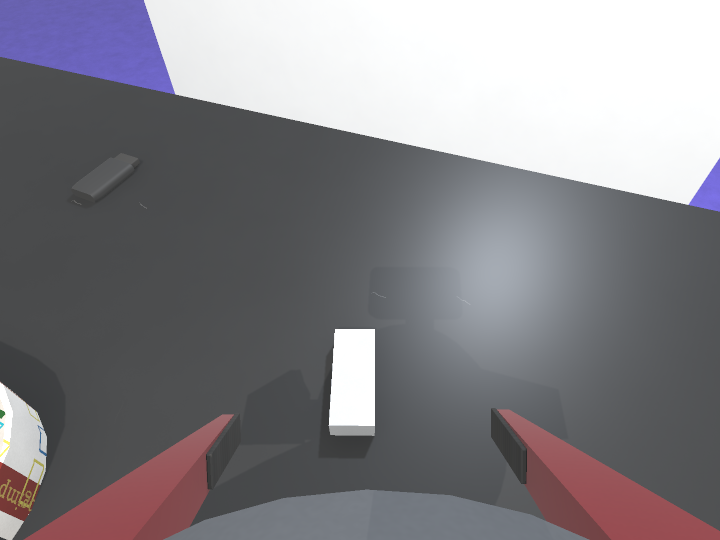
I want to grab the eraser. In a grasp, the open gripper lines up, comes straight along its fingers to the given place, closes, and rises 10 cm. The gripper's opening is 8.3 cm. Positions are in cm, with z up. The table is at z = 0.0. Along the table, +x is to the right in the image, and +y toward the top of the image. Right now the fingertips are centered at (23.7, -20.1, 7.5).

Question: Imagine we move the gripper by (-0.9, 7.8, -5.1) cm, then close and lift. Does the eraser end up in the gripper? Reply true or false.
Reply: false
